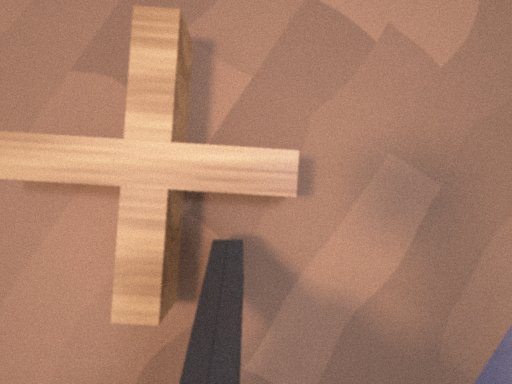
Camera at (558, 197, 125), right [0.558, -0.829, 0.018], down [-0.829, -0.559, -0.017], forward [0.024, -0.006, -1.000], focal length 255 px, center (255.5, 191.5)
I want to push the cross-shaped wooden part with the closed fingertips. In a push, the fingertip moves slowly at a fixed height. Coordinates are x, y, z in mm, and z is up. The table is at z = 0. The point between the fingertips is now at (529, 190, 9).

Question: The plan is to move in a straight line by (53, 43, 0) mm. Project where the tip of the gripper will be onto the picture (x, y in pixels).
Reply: (217, 108)

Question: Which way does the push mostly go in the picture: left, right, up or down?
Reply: up

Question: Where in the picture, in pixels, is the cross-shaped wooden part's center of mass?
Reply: (157, 167)

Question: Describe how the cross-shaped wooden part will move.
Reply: It slides, and turns counterclockwise by about 40° (seen from above).

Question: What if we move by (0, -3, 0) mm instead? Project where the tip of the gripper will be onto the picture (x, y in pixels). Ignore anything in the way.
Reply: (233, 261)
